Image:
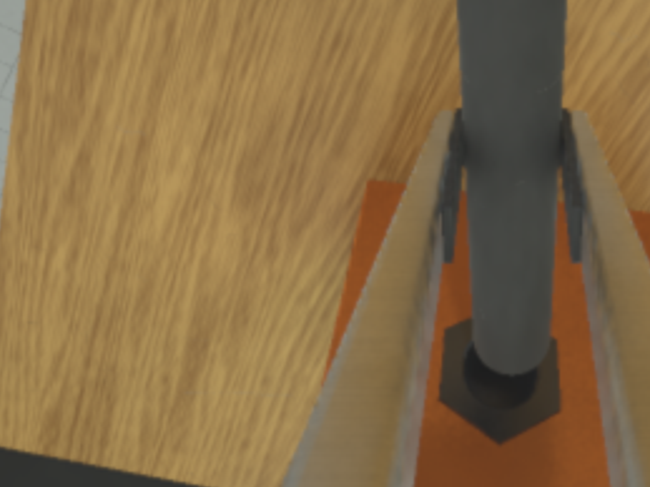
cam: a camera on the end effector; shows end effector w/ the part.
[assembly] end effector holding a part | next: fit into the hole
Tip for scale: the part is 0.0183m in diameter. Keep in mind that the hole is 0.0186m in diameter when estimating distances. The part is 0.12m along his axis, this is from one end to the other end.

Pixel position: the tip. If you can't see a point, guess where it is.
(511,334)
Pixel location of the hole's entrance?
(501,367)
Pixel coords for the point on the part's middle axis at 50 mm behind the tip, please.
(511,194)
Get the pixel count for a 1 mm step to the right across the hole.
4.1
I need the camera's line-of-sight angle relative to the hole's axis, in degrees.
32.3 degrees
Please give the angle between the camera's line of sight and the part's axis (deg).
29.0 degrees
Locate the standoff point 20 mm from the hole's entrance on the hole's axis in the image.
(514,316)
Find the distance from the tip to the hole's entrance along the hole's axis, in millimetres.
16.8 mm
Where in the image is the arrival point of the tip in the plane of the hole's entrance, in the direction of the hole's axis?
(500,376)
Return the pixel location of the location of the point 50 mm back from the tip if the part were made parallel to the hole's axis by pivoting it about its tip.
(552,182)
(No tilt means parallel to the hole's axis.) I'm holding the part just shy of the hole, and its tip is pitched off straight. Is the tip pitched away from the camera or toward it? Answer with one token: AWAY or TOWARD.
AWAY
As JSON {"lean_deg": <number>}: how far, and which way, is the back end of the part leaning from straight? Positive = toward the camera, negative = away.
{"lean_deg": 6.4}
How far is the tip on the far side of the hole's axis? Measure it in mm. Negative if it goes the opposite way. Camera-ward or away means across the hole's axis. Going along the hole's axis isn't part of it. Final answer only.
-2.2
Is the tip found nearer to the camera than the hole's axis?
yes
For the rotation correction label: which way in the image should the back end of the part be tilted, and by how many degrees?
Right, 8.3°
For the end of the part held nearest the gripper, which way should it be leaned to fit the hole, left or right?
right
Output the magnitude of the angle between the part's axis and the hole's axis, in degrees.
10.5 degrees
